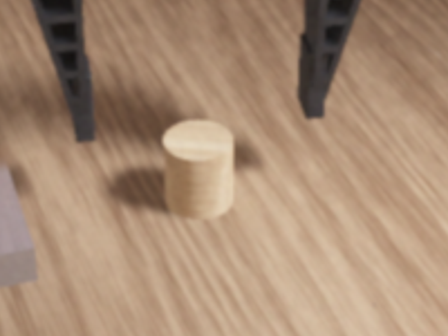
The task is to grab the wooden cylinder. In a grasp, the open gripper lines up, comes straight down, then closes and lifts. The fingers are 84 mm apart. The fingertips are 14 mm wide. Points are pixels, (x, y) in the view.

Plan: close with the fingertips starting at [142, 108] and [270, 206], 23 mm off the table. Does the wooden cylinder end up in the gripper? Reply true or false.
true
